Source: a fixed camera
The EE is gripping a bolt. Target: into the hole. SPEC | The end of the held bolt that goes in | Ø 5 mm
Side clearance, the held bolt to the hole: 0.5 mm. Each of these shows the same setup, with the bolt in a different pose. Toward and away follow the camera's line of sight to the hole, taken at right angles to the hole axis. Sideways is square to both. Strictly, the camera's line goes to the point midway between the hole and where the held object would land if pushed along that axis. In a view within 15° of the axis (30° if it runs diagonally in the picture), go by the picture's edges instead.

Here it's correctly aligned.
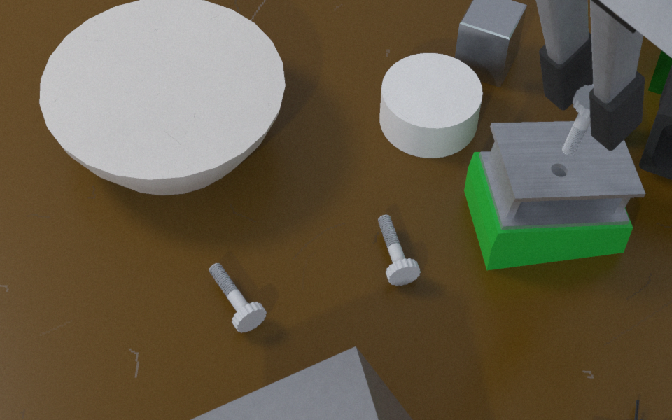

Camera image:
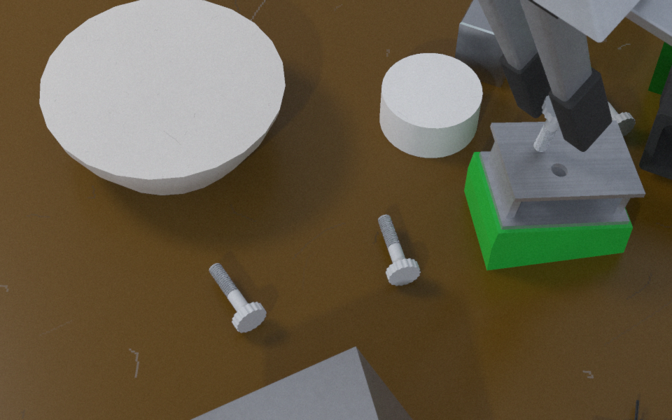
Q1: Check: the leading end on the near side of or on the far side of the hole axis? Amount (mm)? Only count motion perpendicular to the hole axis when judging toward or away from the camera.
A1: far side, 5.0 mm
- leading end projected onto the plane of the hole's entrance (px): (538, 149)
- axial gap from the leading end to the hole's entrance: 1.8 mm

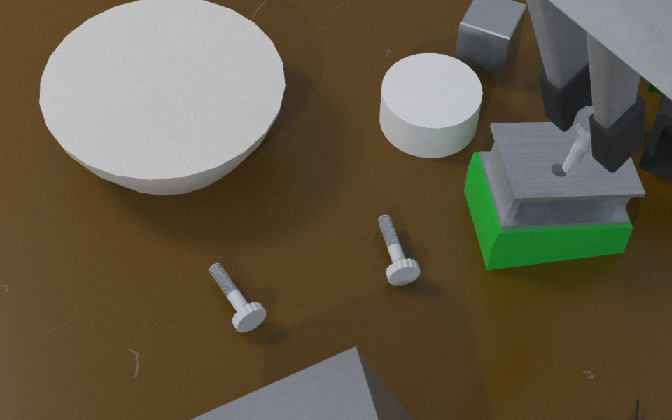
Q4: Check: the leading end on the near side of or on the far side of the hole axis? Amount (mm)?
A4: near side, 7.0 mm
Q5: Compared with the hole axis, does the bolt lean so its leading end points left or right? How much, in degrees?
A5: left, 1°
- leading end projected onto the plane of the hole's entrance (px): (560, 186)
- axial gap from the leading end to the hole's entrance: 10.0 mm

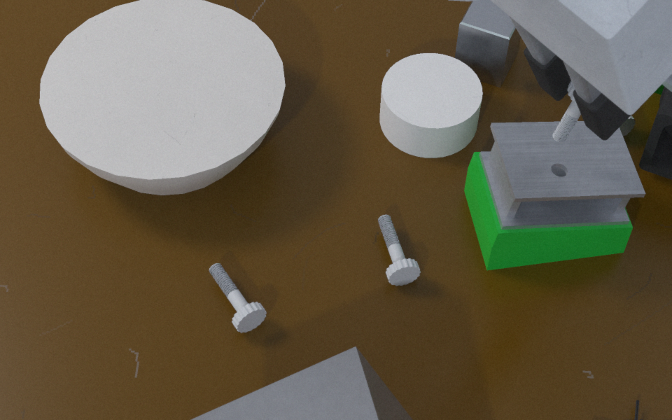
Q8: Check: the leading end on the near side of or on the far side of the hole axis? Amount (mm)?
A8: far side, 3.4 mm
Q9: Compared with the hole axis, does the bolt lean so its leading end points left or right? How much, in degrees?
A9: left, 4°
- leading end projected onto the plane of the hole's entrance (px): (549, 157)
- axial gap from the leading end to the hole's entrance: 11.2 mm

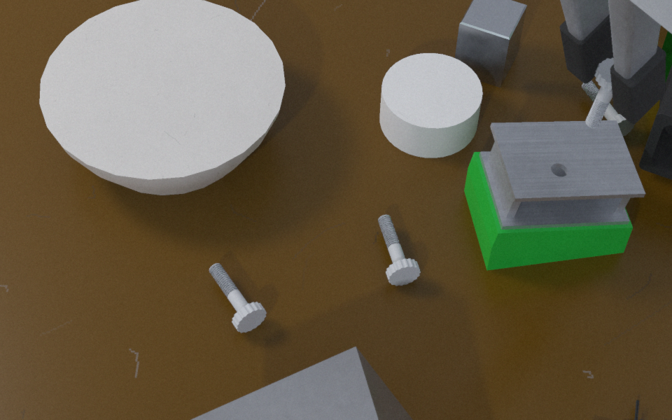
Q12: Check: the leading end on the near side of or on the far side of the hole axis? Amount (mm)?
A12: far side, 10.3 mm
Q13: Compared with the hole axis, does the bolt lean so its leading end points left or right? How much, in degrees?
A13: right, 1°
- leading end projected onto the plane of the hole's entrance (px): (576, 154)
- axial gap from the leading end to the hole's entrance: 17.1 mm

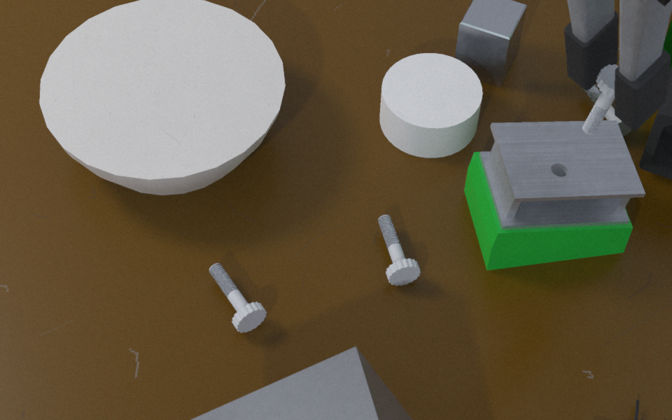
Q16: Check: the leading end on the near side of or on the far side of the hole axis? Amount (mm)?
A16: far side, 7.1 mm
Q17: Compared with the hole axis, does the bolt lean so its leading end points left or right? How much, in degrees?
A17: left, 2°
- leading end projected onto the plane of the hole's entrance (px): (573, 160)
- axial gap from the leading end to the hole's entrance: 16.8 mm

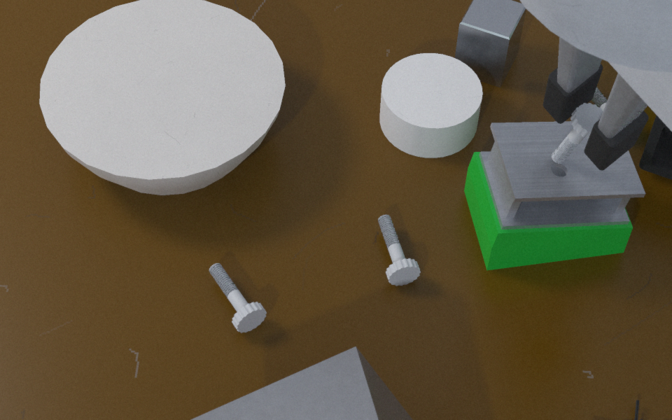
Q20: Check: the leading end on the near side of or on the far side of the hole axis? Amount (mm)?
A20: far side, 3.3 mm
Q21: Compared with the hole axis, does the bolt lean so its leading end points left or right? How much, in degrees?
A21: left, 10°
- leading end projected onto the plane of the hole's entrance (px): (556, 161)
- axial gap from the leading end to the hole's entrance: 1.8 mm

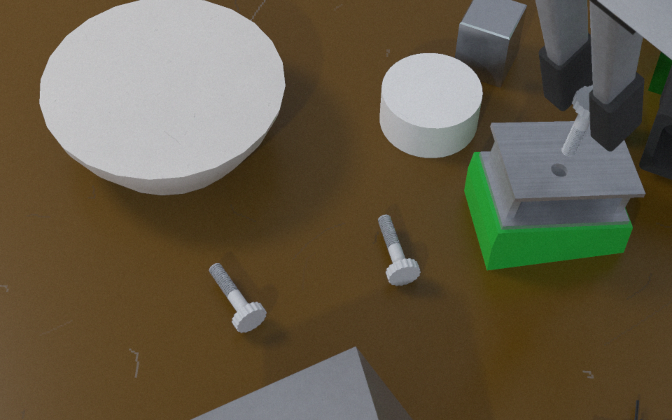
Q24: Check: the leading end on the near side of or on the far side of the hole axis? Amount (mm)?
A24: near side, 0.4 mm
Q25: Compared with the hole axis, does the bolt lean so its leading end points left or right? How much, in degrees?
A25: 0°
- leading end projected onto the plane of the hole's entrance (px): (559, 170)
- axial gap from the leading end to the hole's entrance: 10.5 mm
